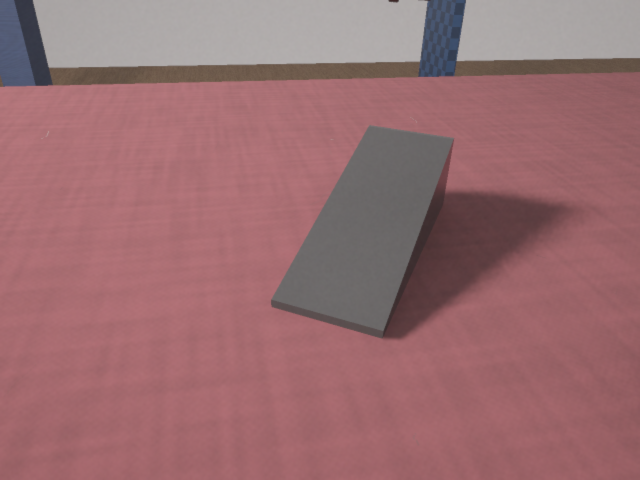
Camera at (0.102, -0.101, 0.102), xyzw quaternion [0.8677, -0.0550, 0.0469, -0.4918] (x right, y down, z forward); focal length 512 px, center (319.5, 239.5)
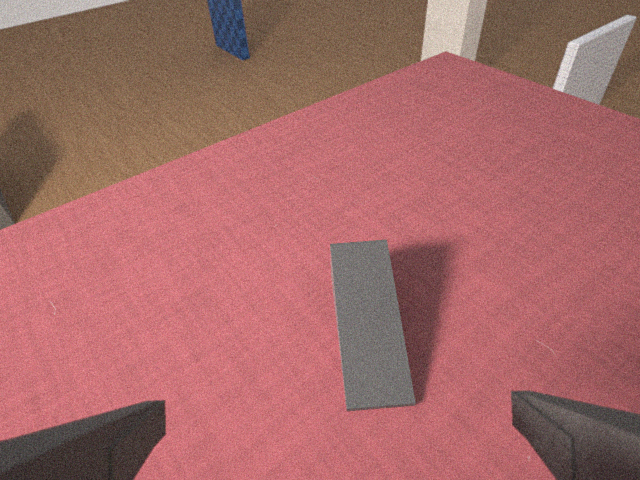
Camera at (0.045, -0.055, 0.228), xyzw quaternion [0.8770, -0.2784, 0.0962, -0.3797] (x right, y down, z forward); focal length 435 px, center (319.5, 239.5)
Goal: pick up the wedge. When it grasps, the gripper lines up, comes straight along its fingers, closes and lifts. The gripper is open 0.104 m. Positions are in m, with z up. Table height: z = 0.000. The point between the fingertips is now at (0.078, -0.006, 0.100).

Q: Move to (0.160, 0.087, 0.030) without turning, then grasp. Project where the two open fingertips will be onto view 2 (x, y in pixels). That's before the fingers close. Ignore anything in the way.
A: (273, 268) and (442, 263)

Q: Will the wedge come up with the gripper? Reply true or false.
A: false

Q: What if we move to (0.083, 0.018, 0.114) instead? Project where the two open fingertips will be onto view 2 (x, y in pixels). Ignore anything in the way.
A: (143, 327) and (470, 317)
